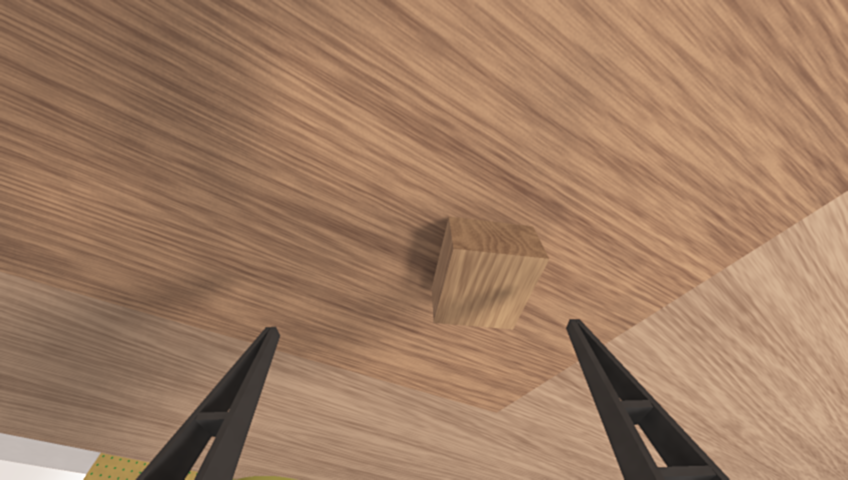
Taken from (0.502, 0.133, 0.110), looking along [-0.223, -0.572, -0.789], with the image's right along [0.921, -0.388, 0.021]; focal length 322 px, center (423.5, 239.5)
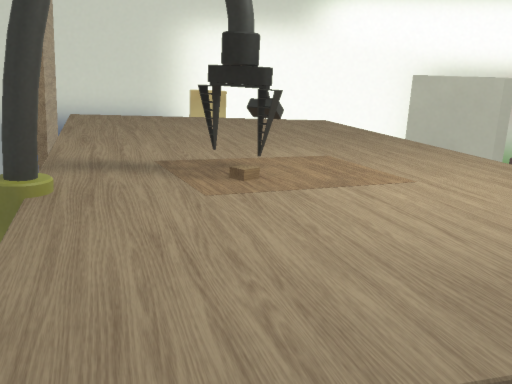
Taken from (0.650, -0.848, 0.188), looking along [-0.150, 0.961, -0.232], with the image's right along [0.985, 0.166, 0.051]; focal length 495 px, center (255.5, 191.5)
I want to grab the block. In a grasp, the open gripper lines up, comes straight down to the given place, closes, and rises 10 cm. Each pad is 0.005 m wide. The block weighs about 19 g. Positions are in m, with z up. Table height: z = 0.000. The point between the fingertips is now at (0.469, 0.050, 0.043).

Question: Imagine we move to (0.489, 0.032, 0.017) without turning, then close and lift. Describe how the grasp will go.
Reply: It's held firmly, and lifts cleanly.

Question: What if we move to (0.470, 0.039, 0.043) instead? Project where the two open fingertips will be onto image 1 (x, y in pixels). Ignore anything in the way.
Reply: (300, 347) and (574, 339)

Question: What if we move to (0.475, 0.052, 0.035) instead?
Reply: (295, 304) and (576, 297)
